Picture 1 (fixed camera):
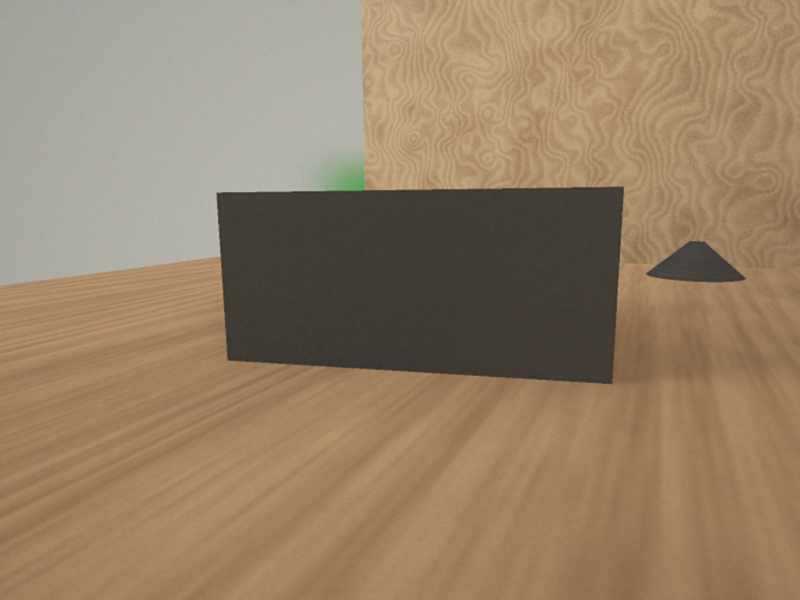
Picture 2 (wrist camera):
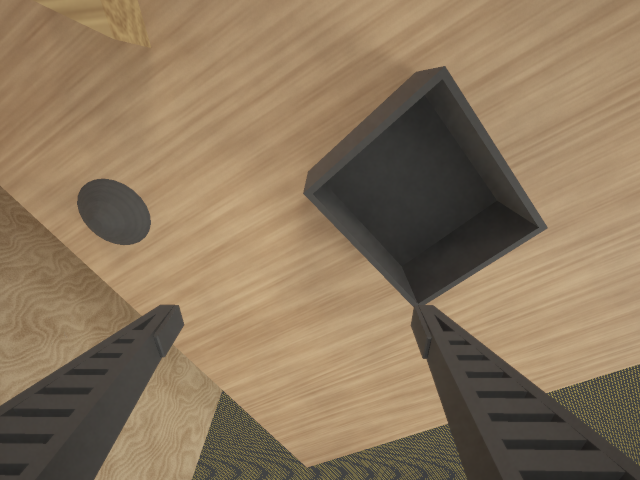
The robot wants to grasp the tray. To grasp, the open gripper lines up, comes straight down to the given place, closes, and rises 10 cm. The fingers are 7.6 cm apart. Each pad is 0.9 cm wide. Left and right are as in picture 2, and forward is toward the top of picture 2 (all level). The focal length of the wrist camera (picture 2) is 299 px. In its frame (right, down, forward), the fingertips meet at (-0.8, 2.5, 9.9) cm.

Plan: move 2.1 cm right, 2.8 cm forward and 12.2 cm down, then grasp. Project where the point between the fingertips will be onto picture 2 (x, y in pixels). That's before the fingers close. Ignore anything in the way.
(343, 154)

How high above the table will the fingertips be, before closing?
2.2 cm

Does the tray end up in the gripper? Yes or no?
Yes

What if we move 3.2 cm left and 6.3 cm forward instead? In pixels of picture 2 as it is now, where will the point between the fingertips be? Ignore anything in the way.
(153, 105)

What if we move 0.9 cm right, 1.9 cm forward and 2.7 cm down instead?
(325, 229)
